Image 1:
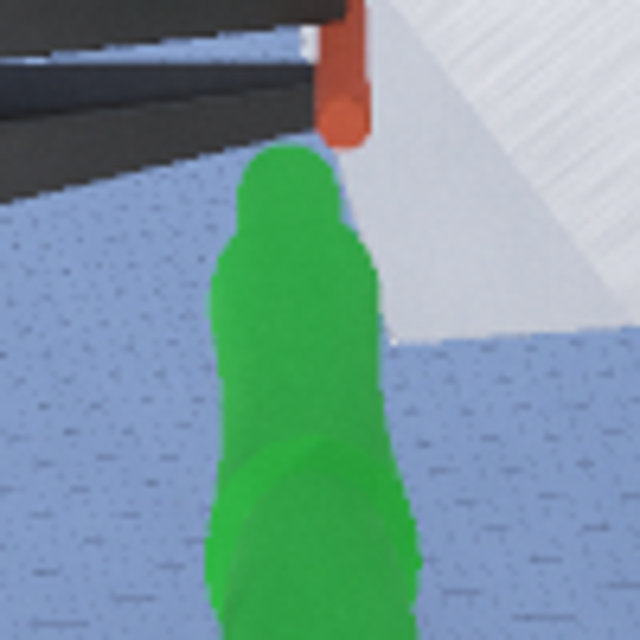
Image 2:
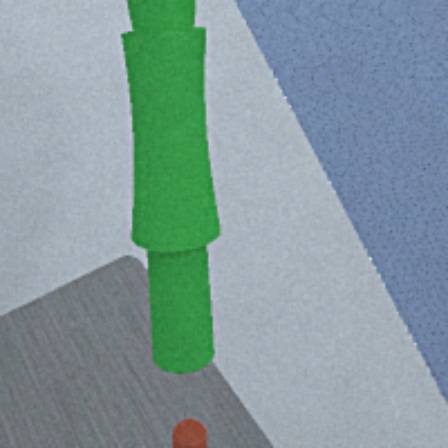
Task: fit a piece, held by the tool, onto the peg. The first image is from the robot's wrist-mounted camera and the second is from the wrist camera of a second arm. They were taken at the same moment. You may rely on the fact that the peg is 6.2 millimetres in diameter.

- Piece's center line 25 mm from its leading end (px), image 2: x=174, y=202
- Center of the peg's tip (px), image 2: x=190, y=429
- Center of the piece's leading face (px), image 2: x=183, y=356
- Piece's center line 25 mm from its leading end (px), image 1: x=297, y=333
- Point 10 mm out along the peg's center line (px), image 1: x=344, y=174
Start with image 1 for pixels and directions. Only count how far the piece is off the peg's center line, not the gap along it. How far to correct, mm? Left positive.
-5.9 mm
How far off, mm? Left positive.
5.9 mm
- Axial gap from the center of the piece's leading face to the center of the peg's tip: 15.6 mm
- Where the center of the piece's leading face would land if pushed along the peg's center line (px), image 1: x=291, y=119
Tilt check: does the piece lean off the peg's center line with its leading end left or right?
Left
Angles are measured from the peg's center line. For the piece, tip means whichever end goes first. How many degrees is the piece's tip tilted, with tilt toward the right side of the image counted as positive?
-3°
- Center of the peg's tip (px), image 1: x=343, y=124
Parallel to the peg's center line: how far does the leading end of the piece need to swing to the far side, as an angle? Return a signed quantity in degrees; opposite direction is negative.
-5
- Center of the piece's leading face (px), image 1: x=288, y=199
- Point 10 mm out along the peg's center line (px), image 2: x=190, y=369
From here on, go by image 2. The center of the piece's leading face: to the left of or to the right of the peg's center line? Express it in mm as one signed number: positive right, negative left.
-1.2
